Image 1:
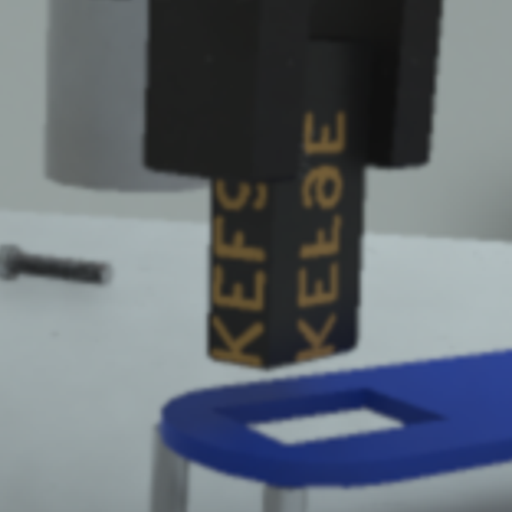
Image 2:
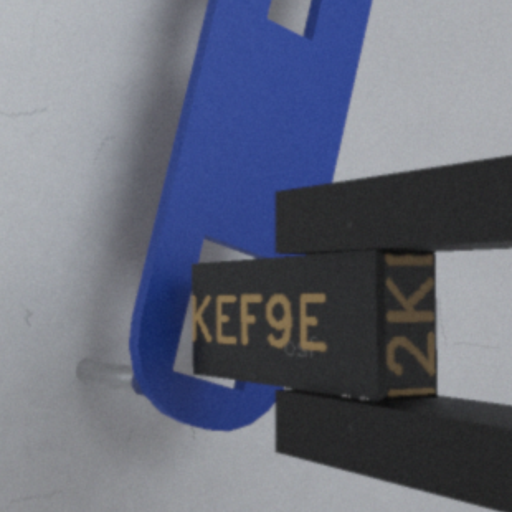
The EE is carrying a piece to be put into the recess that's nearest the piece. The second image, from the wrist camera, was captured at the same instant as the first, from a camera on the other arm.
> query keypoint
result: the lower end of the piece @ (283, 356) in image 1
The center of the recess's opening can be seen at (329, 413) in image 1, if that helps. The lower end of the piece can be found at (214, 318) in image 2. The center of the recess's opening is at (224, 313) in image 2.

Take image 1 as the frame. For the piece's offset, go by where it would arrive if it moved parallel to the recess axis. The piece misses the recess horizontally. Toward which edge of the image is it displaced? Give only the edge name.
left

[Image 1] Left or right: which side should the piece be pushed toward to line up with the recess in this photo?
right

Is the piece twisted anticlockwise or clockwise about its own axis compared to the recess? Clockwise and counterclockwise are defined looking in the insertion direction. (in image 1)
anticlockwise

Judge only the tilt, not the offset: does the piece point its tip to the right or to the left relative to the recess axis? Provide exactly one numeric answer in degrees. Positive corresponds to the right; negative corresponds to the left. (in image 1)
+1

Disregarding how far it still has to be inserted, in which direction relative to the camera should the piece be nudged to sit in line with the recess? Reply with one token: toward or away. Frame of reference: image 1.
toward

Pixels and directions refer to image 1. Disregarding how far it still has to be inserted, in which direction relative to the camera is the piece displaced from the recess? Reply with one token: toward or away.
away
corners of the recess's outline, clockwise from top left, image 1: (209, 409), (366, 387), (450, 418), (287, 443)
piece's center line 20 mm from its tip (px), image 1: (289, 199)
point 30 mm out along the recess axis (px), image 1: (346, 175)
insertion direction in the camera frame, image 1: [-0.03, 0.97, 0.26]
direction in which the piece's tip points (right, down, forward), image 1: [-0.01, 0.98, 0.22]
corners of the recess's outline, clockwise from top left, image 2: (205, 234), (273, 260), (243, 391), (173, 370)
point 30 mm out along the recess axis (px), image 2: (360, 320)
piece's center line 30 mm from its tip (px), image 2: (349, 322)
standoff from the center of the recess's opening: 6 mm
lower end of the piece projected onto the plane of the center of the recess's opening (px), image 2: (191, 317)
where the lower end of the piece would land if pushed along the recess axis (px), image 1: (280, 402)

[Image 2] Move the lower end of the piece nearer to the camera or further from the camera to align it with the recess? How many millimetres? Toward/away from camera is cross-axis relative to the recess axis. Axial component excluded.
further, 7 mm

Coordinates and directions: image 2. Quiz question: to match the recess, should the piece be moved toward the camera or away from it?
Away from it
